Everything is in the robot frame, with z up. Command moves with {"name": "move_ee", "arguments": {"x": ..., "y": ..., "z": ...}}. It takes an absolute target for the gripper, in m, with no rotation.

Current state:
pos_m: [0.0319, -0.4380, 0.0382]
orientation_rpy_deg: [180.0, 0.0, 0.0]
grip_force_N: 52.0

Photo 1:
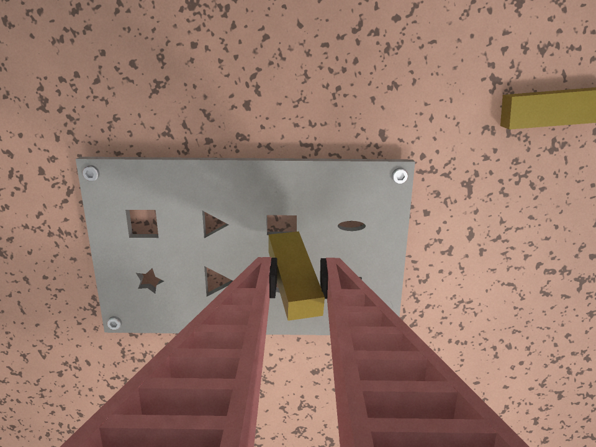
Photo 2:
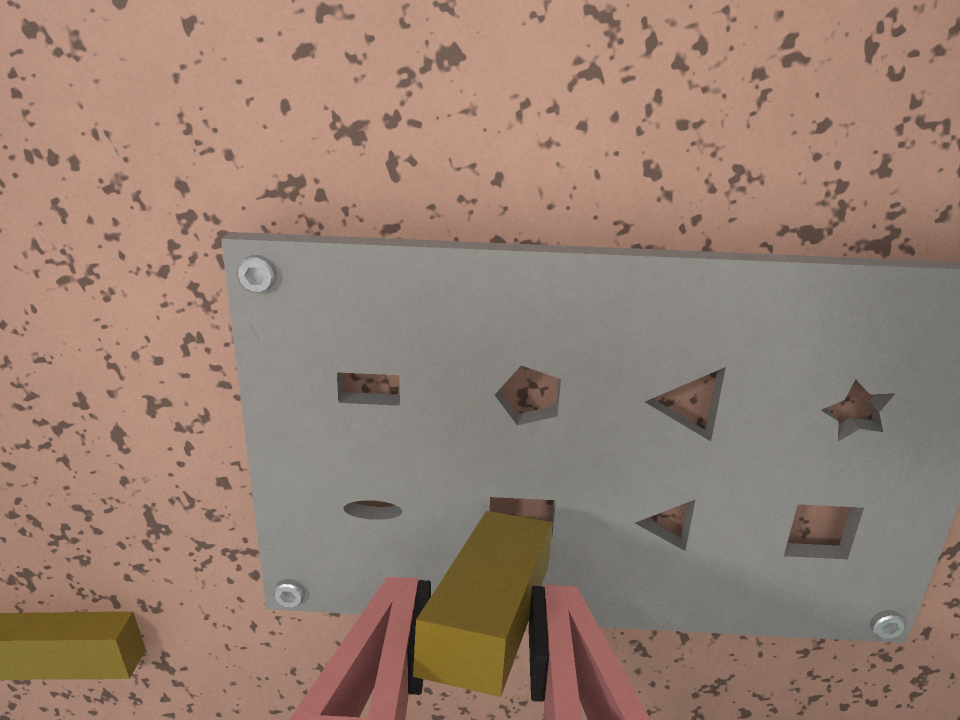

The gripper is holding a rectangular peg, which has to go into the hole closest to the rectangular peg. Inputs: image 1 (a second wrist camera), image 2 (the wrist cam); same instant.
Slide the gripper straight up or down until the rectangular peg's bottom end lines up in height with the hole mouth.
{"name": "move_ee", "arguments": {"x": 0.0319, "y": -0.4380, "z": 0.0283}}

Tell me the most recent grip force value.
52.0 N
